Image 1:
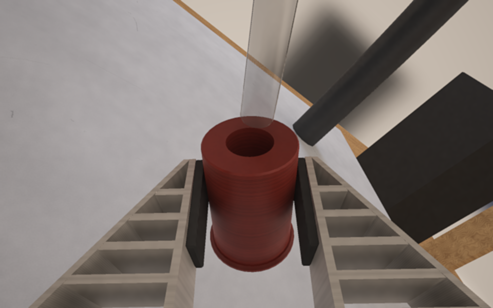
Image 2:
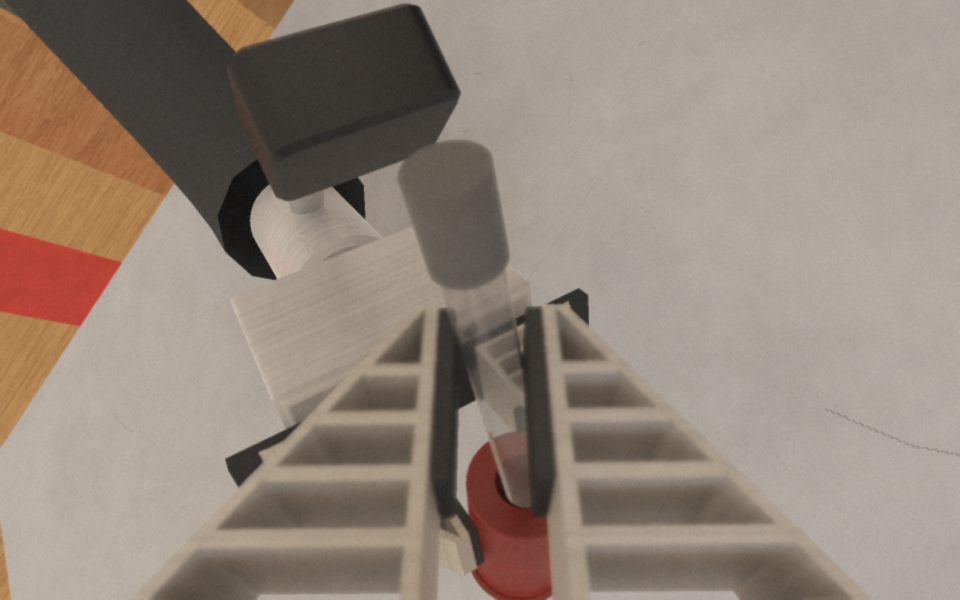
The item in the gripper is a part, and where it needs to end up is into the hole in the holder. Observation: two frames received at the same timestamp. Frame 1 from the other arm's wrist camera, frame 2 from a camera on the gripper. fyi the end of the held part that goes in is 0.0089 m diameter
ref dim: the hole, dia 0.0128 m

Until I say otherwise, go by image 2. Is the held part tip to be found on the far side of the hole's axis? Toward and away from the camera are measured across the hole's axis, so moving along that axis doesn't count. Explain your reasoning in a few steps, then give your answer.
Image 2: tip at [526, 489], hole at [523, 480]
Image 1: tip at [256, 118], hole at [249, 141]
Let g be the gap along the axis, d the offset away from image 2's camera, and s the offset to the right in image 2
s ≈ 0.8 mm
In image 2 it looks -1.6 mm out along the axis: 0.45 g + 0.9 d - 0.01 s = -1.6
In image 1 it looks 5.9 mm out along the axis: 0.8 g - 0.47 d + 0.37 s = 5.9
Solving: g = 4.6 mm, d = -4.1 mm
So: No

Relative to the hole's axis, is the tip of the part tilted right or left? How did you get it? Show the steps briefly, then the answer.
Tip at [526, 489]
50 mm back along its center line: [490, 347]
If it were straight, that would be at [536, 338]
The difference has a component of 45.5 px left
At about 6.66 px/mm, that's 45.5 / 6.66 = 6.8 mm
Its rear end leans asin(6.8 / 50) = 8° that way, so its tip points right
So: Right

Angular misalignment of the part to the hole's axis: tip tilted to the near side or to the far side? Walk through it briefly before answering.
Tip at [526, 489]
50 mm back along its center line: [490, 347]
If it were straight, that would be at [536, 338]
The difference has a component of 10.8 px to the near side
At about 5.16 px/mm, that's 10.8 / 5.16 = 2.1 mm
Its rear end leans asin(2.1 / 50) = 2° that way, so its tip points to the far side
So: Far side
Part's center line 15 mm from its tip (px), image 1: [265, 65]
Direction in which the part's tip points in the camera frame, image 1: [-0.11, 0.74, 0.67]
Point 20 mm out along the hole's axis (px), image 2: [526, 434]
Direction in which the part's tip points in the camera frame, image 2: [0.17, 0.66, 0.73]
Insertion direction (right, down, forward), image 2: [0.03, 0.69, 0.72]
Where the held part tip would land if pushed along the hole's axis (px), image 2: [525, 498]
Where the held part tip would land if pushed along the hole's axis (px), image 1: [256, 133]

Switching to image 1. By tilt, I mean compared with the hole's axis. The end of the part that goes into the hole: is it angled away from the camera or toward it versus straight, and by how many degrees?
Away from the camera, 3°

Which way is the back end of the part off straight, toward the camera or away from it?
Toward the camera, by 3°.

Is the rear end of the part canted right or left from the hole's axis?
Right

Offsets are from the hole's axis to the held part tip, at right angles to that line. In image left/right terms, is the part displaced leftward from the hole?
No

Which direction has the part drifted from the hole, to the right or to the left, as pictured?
It has drifted to the right.
